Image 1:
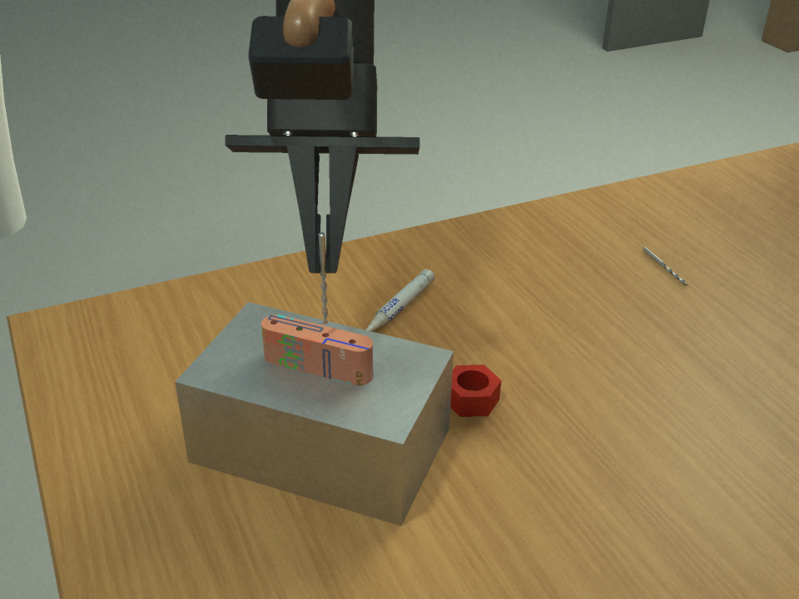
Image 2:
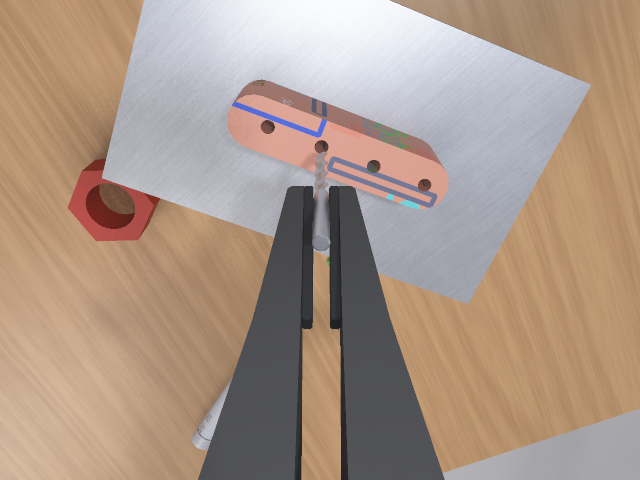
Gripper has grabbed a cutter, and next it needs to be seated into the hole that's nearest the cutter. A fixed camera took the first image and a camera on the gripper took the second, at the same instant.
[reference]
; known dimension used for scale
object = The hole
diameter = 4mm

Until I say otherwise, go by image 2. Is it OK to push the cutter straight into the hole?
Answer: Yes. It's lined up and straight, so push it straight in.
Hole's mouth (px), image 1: (325, 335)
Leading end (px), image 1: (325, 323)
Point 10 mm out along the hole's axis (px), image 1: (325, 320)
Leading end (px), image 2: (321, 155)
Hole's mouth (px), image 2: (321, 146)
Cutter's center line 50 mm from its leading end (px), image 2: (321, 227)
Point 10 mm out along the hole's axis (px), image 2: (321, 157)
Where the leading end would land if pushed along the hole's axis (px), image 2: (321, 146)
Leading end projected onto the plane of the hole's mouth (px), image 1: (325, 335)
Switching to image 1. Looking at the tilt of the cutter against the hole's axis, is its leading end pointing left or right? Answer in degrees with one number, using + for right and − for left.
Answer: 0
